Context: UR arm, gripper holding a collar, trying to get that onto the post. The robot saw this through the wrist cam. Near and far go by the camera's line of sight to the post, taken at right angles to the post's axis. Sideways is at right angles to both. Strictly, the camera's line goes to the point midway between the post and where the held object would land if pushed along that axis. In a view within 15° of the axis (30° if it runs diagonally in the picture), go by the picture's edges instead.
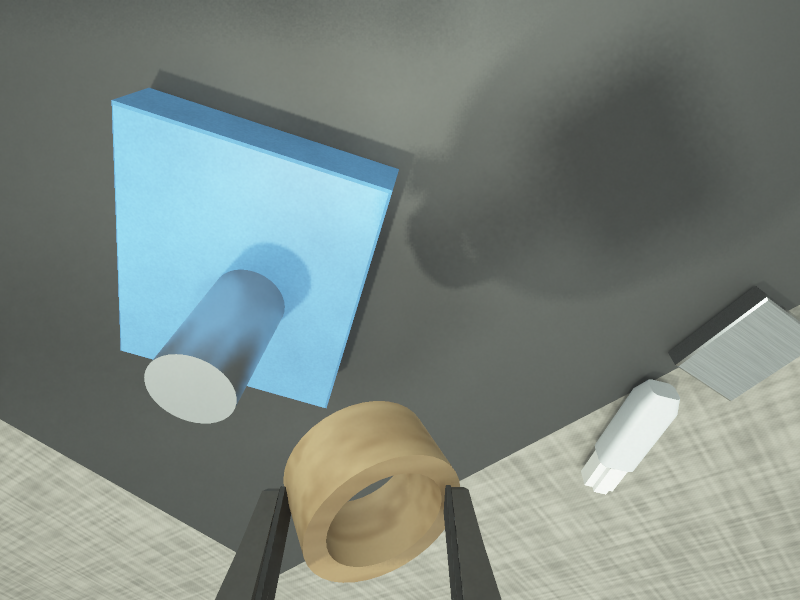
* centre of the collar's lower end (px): (357, 461)
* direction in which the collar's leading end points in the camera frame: [-0.40, -0.44, 0.80]
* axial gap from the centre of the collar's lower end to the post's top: 13 mm
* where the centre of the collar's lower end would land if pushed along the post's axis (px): (367, 414)
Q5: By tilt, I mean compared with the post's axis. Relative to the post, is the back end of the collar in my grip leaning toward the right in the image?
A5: Yes
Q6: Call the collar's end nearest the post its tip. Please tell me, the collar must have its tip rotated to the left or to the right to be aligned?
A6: To the right.
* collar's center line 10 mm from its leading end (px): (374, 497)
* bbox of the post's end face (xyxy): [144, 354, 236, 423]
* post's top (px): (190, 390)
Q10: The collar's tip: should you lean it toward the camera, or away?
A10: toward
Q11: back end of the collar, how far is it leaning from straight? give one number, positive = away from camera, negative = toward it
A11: -17°
